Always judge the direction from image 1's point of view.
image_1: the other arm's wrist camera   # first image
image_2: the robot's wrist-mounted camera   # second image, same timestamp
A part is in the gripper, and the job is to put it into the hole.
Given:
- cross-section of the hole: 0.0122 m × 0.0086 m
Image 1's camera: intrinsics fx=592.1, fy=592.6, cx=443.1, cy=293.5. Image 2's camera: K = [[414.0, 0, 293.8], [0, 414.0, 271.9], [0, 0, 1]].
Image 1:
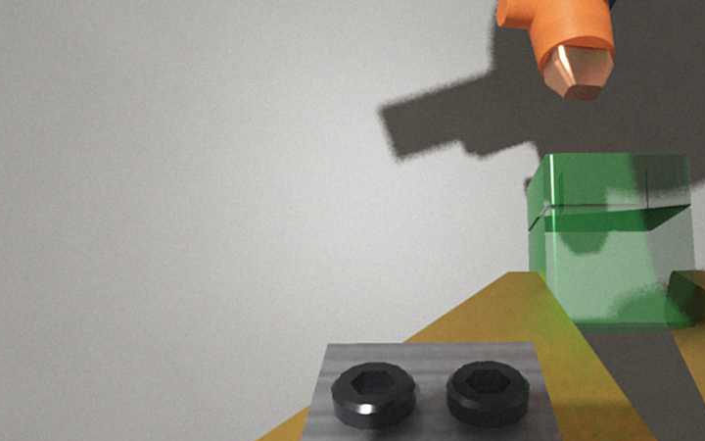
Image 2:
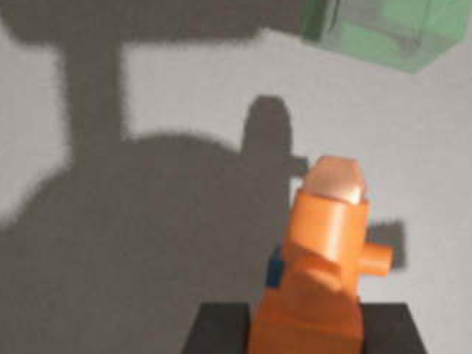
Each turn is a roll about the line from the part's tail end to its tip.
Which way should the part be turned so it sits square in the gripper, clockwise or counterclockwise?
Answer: counterclockwise
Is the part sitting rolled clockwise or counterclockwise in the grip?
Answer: clockwise
